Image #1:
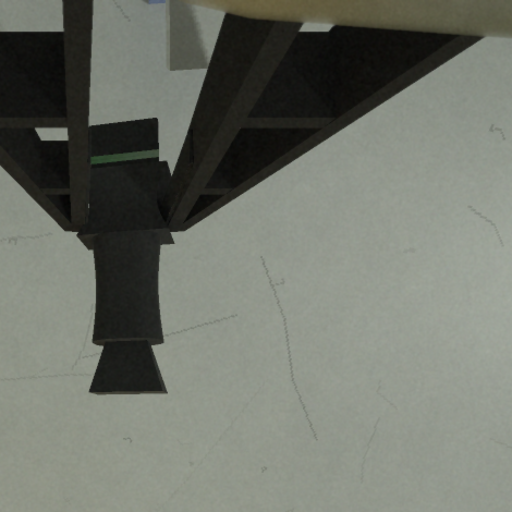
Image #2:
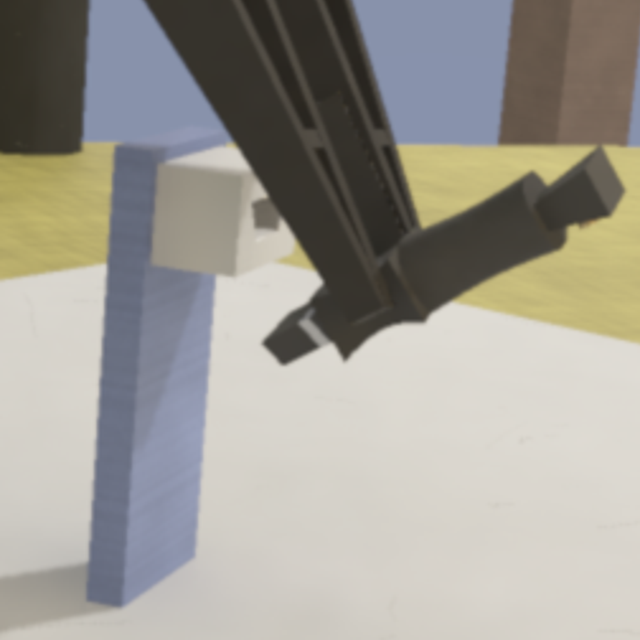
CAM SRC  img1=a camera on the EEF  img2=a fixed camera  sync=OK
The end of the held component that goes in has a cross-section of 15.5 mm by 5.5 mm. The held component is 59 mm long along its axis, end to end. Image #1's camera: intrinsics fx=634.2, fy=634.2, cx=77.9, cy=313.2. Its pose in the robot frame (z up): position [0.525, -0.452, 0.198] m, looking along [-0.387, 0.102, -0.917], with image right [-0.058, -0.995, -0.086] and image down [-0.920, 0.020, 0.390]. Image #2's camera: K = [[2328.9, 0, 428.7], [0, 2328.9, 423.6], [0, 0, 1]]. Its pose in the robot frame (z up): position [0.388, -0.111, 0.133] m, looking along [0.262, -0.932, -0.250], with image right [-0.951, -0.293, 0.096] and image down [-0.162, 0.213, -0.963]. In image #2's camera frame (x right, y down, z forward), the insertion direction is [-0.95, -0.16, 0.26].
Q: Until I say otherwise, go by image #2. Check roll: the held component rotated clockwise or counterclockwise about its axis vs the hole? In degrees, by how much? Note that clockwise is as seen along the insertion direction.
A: 9° counterclockwise
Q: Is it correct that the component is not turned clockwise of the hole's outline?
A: Yes
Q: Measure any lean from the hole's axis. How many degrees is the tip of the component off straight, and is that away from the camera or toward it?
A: 8°, away from the camera
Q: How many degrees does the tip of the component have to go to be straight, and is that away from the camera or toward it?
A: 8°, toward the camera
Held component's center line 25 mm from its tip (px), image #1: (126,235)
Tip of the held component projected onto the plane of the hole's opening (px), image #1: (122,69)
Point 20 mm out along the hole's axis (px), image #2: (383,232)
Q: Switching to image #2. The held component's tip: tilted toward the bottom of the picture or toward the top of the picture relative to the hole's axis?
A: Down
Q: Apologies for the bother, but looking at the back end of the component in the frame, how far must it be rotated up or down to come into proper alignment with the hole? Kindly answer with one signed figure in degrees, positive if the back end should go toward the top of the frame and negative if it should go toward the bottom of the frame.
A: -33°
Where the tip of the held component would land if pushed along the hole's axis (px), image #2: (211,331)
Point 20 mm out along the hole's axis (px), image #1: (238,171)
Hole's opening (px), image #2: (269,216)
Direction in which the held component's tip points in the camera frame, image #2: [-0.84, 0.40, 0.36]
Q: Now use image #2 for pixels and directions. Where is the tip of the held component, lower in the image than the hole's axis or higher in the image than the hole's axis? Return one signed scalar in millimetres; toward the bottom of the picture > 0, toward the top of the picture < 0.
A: 19.9
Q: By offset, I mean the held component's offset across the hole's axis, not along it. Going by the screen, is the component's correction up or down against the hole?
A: The correction is up on the screen.
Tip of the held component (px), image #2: (282,342)
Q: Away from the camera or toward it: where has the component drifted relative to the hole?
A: Toward it
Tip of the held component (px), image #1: (124,127)
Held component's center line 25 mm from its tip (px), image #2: (415,275)
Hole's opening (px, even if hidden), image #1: (242,64)
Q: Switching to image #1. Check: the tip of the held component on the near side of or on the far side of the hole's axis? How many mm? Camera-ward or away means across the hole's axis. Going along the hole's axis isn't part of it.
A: 14.2 mm to the far side
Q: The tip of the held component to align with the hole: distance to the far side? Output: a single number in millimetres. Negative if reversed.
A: -14.2
